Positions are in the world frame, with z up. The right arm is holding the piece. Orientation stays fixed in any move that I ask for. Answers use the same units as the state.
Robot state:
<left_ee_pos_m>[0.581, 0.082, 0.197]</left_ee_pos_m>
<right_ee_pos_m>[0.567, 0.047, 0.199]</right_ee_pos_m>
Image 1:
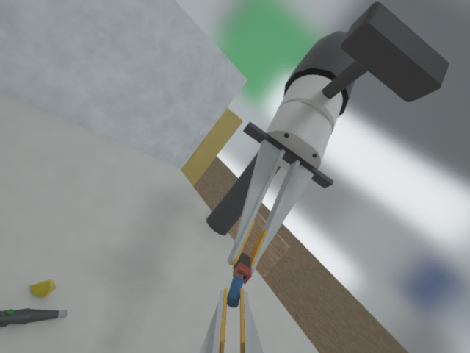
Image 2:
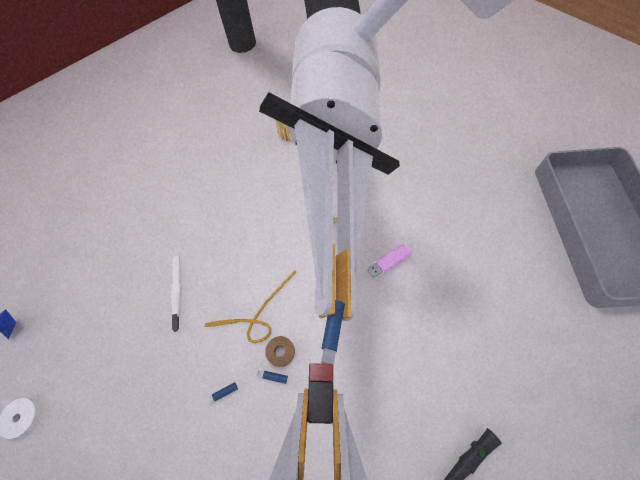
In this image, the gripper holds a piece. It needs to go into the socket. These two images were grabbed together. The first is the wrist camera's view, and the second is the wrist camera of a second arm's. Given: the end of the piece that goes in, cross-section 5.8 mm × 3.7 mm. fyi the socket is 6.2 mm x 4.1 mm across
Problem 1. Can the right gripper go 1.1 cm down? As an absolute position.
[0.567, 0.047, 0.188]
